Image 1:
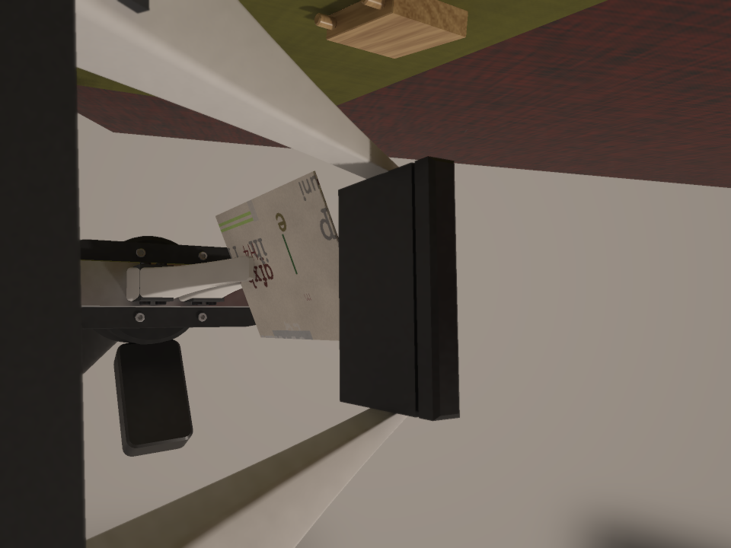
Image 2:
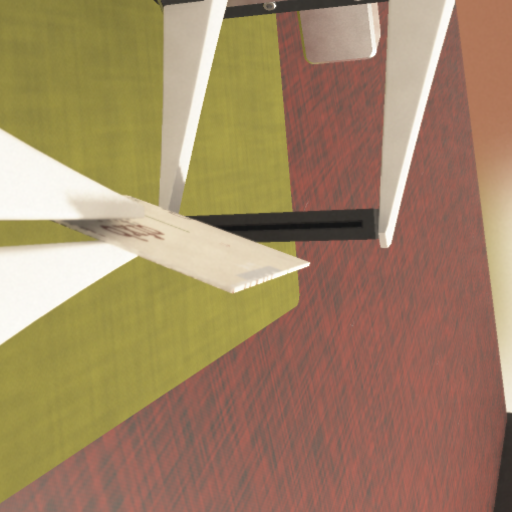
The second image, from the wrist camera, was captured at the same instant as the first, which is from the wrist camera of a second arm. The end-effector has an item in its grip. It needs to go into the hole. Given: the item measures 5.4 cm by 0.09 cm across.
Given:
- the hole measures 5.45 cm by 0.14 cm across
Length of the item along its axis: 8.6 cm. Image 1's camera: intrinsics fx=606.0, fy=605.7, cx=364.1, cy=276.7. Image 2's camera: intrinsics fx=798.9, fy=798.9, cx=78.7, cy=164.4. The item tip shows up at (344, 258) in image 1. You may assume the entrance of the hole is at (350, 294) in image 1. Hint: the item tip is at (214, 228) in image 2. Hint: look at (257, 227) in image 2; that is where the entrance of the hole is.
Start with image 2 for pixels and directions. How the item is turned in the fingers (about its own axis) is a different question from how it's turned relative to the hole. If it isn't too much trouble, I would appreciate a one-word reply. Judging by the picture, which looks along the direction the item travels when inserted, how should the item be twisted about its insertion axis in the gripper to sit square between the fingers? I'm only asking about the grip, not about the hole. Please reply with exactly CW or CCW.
CCW
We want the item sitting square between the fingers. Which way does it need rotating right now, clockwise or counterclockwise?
It needs rotating counterclockwise, by 22°.
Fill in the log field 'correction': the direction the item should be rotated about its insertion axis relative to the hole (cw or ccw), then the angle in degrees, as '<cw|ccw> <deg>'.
ccw 22
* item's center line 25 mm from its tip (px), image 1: (306, 265)
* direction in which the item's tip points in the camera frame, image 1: [0.54, -0.07, -0.84]
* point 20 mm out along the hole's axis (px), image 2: (240, 228)
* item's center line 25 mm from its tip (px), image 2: (188, 230)
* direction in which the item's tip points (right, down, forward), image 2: [0.41, 0.06, 0.91]
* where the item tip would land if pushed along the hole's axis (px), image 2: (217, 228)
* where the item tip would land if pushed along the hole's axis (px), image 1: (350, 256)
